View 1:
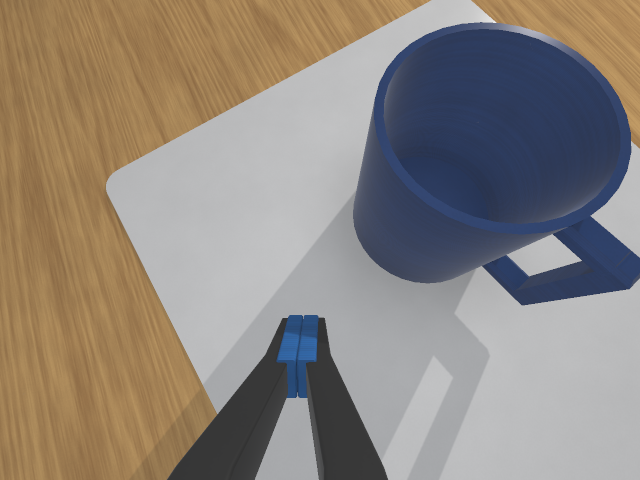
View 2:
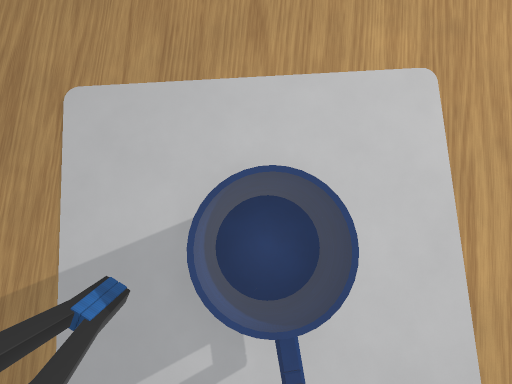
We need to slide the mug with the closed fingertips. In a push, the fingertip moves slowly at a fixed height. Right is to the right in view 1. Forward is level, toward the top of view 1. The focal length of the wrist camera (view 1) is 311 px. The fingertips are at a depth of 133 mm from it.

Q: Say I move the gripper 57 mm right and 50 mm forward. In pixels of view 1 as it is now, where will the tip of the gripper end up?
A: (425, 220)

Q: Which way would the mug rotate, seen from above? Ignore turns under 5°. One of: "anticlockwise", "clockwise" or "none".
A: none
